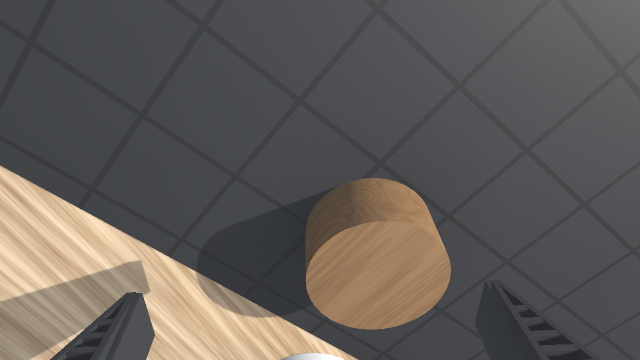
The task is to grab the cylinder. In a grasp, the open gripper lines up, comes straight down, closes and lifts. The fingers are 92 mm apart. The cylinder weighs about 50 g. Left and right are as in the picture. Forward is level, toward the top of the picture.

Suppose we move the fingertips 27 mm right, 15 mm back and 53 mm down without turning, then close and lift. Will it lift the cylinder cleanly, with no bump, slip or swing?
Yes.
